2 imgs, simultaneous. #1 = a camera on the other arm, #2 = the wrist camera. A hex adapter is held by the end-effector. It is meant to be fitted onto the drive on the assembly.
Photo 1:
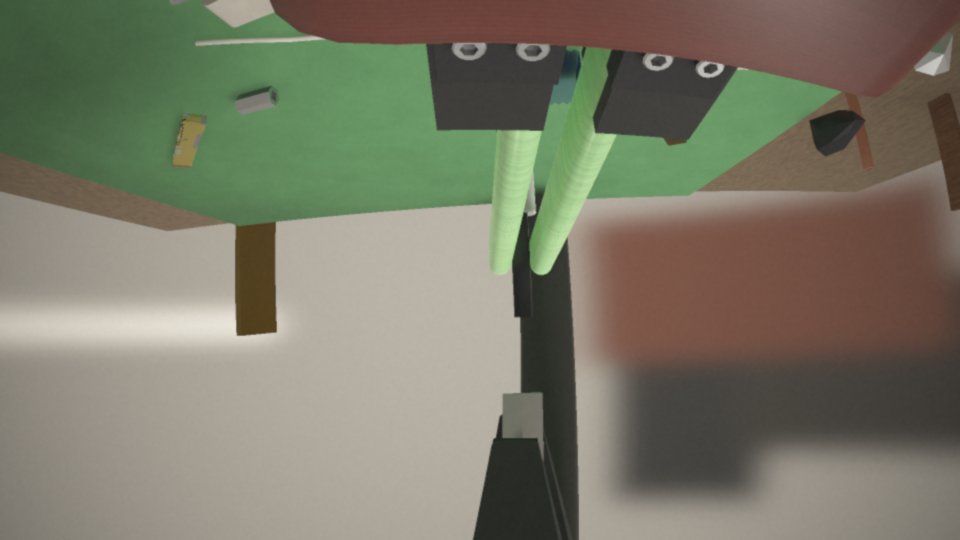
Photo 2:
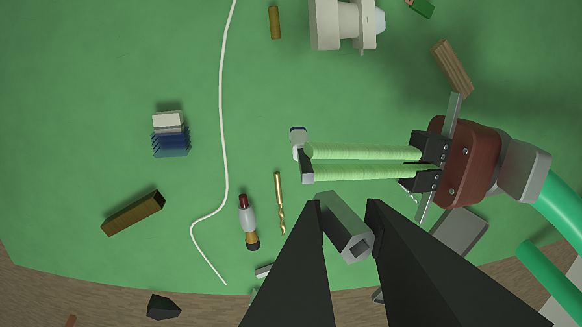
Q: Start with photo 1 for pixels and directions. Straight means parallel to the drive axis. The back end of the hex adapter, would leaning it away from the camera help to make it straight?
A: Yes
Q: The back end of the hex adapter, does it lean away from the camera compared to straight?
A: No
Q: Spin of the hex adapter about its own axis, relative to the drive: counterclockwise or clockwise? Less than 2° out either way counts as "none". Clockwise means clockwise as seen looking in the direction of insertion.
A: Counterclockwise
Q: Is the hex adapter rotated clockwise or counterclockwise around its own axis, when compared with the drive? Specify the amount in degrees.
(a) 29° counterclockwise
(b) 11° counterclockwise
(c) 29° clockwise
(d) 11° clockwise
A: a
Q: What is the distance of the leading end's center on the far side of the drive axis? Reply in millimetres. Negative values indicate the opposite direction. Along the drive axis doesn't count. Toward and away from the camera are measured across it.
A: -3.8
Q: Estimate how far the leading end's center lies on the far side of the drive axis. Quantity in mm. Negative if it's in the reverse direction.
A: -3.8
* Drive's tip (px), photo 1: [523, 316]
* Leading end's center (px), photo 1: [522, 393]
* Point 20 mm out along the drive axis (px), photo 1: [525, 372]
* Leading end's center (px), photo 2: [323, 204]
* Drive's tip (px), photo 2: [308, 178]
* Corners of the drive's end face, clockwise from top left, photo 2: [302, 173], [314, 173], [314, 183], [302, 184]
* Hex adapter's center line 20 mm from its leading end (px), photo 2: [345, 230]
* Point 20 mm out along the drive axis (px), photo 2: [312, 198]
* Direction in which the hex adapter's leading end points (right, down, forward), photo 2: [-0.33, -0.39, 0.86]
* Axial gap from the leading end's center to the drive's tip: 26.9 mm
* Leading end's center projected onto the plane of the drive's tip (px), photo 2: [315, 176]
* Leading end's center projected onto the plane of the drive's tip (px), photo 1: [520, 317]
